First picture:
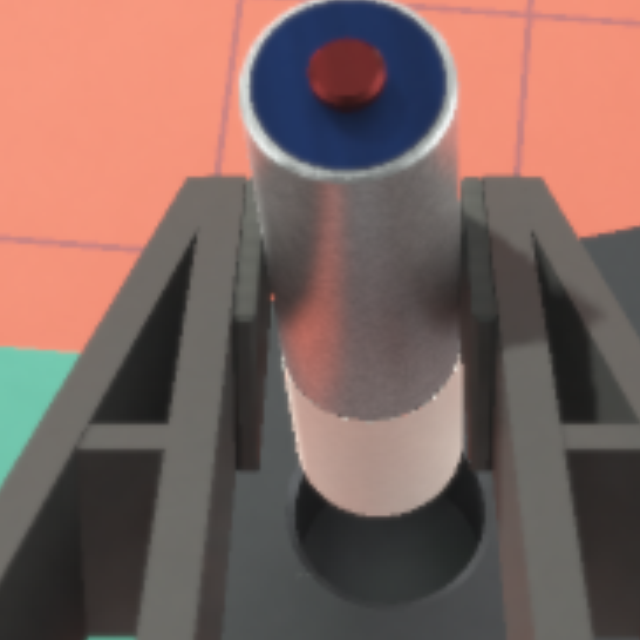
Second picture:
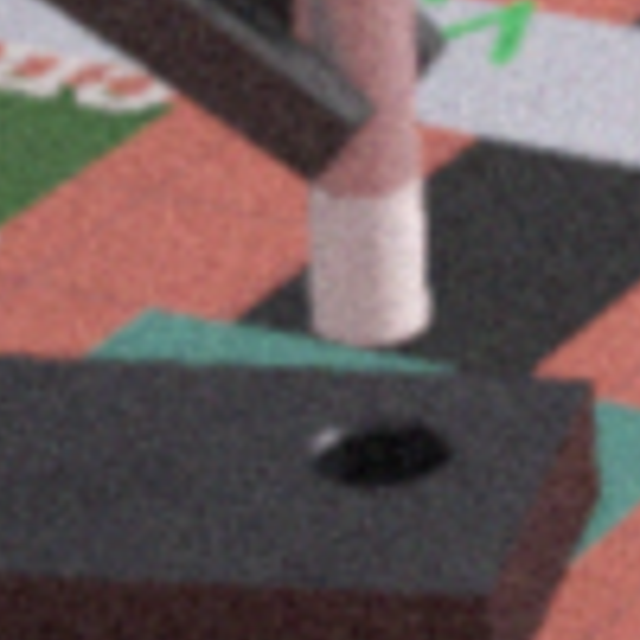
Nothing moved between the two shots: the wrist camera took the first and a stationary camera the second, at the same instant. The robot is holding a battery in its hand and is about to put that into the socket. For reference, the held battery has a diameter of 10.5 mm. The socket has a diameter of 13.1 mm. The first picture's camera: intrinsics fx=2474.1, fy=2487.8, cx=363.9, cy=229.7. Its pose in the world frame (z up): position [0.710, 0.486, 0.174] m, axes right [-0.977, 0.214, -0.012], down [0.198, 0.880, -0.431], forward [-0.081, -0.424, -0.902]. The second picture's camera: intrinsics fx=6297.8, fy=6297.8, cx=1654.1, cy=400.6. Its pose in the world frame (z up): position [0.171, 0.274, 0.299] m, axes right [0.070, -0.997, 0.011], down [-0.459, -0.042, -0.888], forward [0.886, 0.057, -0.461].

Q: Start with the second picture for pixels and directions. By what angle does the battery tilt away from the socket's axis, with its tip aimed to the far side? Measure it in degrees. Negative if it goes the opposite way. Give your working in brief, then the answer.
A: If it were straight, the battery would be seen about 64° from end-on
It's seen about 64° from end-on
Its upper end leans 64 - 64 = 0°
=> 0

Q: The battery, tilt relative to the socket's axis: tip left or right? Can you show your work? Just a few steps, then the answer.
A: Tip at (369, 323)
30 mm back along its center line: (356, 34)
If it were straight, that would be at (342, 36)
The difference has a component of 13.7 px right
At about 10.91 px/mm, that's 13.7 / 10.91 = 1.3 mm
Its upper end leans asin(1.3 / 30) = 2° that way, so its tip points left
=> left

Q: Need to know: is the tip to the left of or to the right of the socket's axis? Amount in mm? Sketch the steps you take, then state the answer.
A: Tip at (369, 323), socket at (380, 453)
Gap along the axis ≈ 13.7 mm
Pushed straight in, it lands at (381, 450)
Its miss has a component of 0.8 px right
Scale that way ≈ 10.56 px/mm
Offset = 0.8 / 10.56 = 0.1 mm
=> 0.1 mm right

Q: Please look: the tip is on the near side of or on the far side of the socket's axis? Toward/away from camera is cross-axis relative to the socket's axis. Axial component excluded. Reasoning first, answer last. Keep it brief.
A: The second picture: tip at (369, 323), socket at (380, 453)
The first picture: tip at (379, 440), socket at (389, 508)
Let g be the gap along the axis, d the offset away from the second picture's camera, and s the offset to the right in the second picture
s ≈ 0.1 mm
In the second picture it looks 12.4 mm out along the axis: 0.89 g + 0.46 d = 12.4
In the first picture it looks -0.6 mm across the axis (right is positive): -0.88 d - 0.48 s = -0.6
Solving: g = 13.6 mm, d = 0.6 mm
=> far side
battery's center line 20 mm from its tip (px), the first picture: (367, 302)
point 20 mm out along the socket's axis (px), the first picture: (388, 399)
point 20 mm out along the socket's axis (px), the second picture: (363, 267)
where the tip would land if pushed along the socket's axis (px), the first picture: (381, 511)
